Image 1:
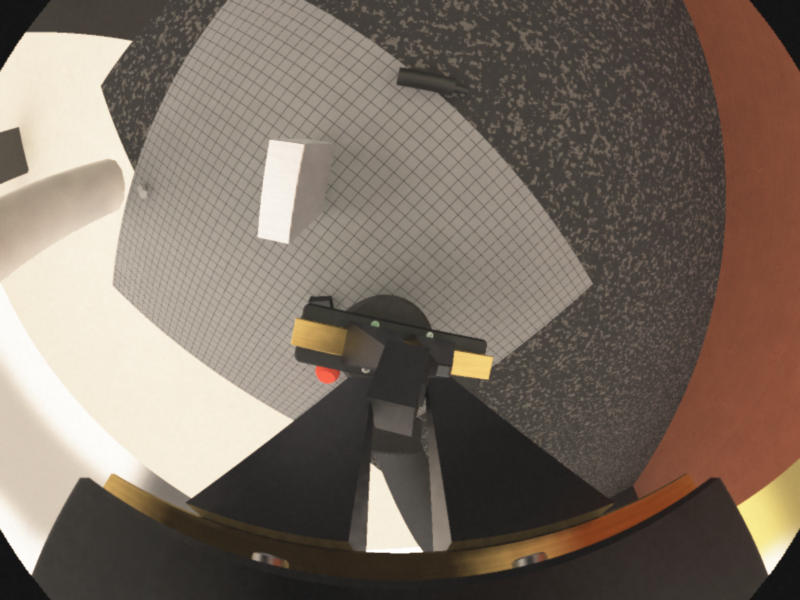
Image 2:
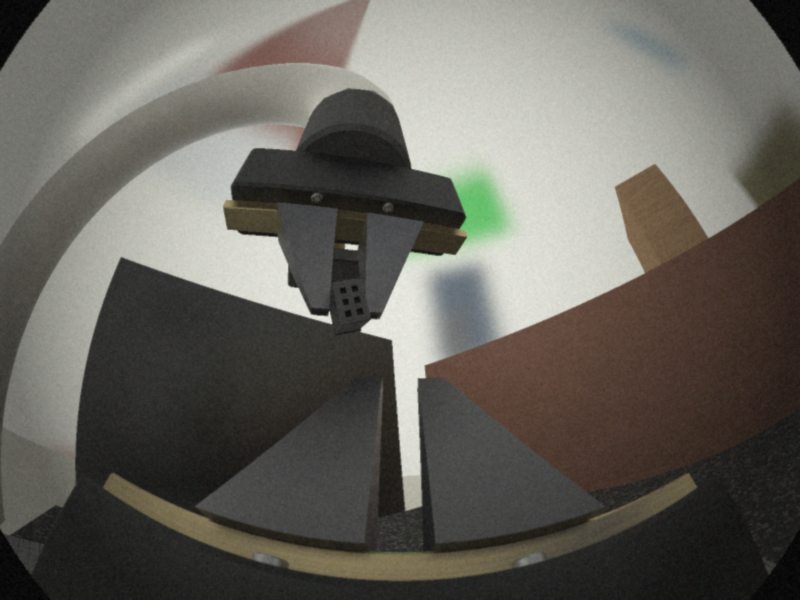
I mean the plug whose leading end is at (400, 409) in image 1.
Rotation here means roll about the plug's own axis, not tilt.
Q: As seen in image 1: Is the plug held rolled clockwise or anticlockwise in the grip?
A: clockwise
